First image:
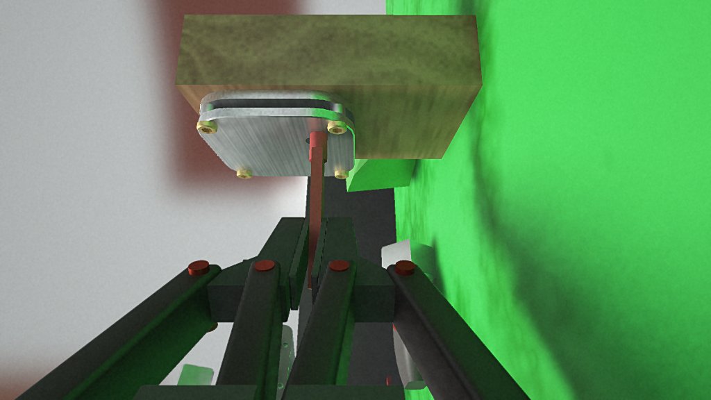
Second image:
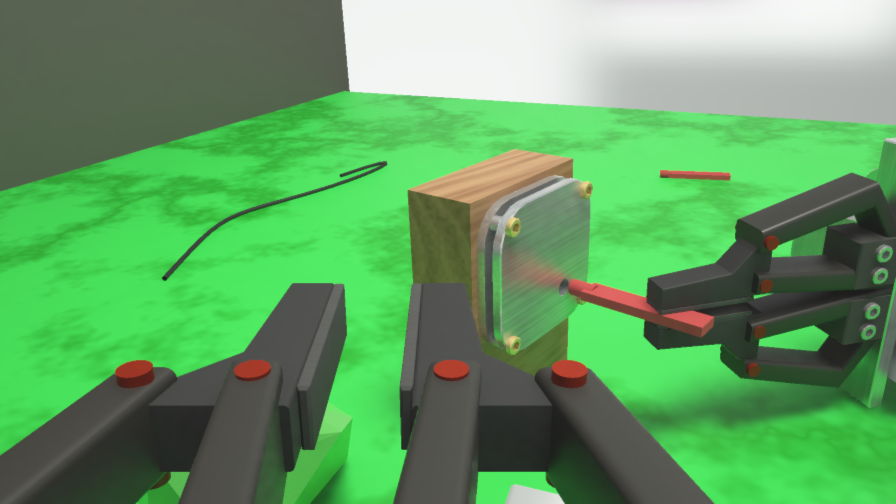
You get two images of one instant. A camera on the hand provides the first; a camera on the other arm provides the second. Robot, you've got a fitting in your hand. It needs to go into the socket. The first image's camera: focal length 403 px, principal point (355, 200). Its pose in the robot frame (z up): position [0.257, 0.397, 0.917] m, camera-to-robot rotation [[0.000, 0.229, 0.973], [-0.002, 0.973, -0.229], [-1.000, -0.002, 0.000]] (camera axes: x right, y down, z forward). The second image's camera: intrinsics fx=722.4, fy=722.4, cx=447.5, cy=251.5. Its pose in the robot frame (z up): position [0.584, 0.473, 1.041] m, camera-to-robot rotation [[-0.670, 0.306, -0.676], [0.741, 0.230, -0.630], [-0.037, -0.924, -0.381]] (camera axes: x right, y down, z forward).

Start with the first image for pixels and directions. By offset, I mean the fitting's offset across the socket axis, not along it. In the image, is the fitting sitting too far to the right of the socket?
Yes

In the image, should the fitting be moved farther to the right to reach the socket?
No

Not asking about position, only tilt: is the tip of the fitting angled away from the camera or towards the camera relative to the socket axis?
towards

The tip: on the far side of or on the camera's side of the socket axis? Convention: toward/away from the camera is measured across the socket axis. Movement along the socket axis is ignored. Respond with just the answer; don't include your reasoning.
camera's side
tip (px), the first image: (318, 134)
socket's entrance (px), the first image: (314, 141)
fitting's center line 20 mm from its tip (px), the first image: (317, 192)
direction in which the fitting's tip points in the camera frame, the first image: [0.00, -0.97, 0.24]
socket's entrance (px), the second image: (563, 287)
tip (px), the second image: (572, 286)
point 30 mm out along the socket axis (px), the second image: (642, 309)
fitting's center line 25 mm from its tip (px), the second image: (635, 305)
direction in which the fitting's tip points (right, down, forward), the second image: [-0.75, -0.23, 0.62]
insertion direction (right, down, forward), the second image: [-0.77, -0.22, 0.60]
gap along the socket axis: 0.2 mm
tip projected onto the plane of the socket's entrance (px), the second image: (571, 286)
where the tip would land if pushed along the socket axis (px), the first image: (318, 134)
